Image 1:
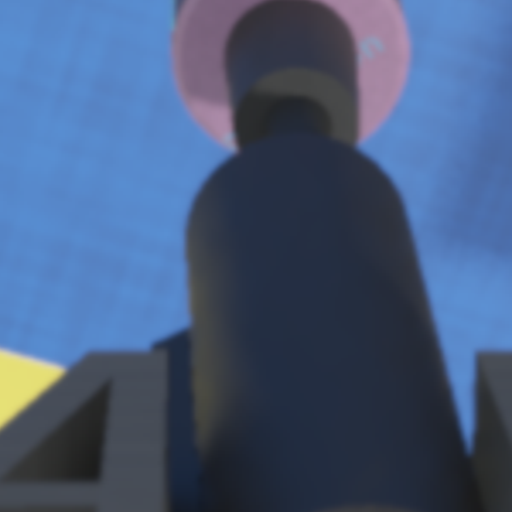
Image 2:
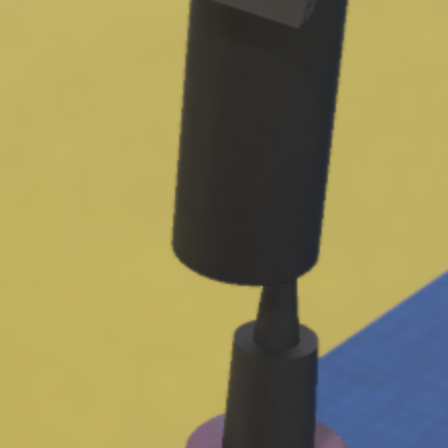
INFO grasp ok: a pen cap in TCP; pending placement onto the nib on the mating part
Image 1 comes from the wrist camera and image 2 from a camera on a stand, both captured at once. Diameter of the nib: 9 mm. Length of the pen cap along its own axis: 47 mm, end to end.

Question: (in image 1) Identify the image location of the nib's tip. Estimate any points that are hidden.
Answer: (301, 180)
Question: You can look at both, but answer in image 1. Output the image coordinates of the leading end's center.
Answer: (297, 237)
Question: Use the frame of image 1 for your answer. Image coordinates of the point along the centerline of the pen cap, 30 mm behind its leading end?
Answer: (333, 468)
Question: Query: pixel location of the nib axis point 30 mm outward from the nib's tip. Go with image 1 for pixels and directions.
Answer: (322, 419)
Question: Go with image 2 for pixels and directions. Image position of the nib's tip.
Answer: (281, 263)
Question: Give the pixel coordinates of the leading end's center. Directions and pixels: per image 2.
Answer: (244, 251)
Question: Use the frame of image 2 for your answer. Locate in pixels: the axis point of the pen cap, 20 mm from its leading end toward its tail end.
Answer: (263, 55)
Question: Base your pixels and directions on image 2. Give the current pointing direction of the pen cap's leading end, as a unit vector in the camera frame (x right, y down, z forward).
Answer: [-0.05, 0.85, 0.53]
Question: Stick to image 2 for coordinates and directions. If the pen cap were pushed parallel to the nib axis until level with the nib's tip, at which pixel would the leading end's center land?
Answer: (244, 255)
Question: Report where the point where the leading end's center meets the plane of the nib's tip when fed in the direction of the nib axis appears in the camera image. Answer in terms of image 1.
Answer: (296, 234)
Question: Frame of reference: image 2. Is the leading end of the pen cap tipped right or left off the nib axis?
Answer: Left
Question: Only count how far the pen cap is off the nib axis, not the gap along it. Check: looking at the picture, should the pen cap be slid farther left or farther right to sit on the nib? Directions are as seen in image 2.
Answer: Farther right
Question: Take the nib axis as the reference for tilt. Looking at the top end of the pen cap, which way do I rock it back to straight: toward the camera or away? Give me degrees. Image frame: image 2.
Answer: Away from the camera, 2°
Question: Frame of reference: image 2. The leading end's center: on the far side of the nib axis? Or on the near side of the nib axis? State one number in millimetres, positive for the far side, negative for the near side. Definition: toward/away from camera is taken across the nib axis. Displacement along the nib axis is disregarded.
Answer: 1
